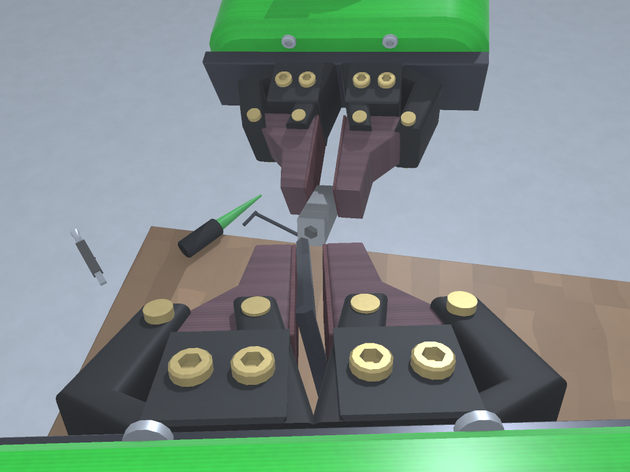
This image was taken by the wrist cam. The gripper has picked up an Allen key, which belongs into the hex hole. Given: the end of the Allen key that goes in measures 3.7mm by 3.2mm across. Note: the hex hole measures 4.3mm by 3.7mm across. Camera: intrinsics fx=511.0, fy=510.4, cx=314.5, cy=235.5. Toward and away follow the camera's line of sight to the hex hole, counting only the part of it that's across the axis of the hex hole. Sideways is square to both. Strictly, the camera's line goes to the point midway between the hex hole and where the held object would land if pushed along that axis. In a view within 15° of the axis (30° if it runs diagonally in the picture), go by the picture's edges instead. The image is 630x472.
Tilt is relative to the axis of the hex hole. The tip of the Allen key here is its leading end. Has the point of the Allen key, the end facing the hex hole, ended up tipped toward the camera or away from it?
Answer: Away from it

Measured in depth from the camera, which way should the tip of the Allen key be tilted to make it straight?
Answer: Toward the camera

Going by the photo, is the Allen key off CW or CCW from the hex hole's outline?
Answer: It's off 13° CCW.

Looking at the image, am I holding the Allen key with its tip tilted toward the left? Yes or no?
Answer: Yes

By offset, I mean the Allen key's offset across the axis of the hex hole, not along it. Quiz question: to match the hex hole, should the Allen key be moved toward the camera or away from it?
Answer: Away from it

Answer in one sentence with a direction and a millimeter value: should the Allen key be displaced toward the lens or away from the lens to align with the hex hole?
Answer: It should be displaced 1.9 mm away from the lens.

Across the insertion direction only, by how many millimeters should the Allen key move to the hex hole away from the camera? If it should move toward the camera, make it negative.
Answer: +1.9 mm
